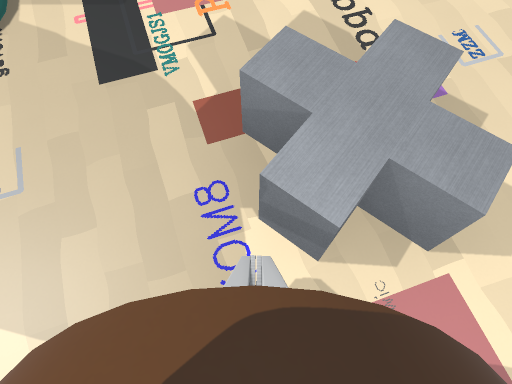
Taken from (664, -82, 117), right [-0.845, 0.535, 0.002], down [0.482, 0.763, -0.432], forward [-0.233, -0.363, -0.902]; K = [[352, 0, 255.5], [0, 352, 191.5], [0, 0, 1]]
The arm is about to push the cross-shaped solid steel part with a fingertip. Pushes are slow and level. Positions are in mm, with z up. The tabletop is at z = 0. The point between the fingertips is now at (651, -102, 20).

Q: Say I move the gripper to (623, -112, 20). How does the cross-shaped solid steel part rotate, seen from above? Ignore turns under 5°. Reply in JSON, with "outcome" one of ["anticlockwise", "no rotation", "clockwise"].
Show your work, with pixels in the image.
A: The push goes from (256, 266) to (315, 193).
In the image, it goes mostly up.
The center of mass is at (356, 138). Projected to the push's height, it's at (359, 133).
The push's line passes through the center of mass.
Pushing up, through the center of mass, slides it with almost no turn.
Answer: {"outcome": "no rotation"}
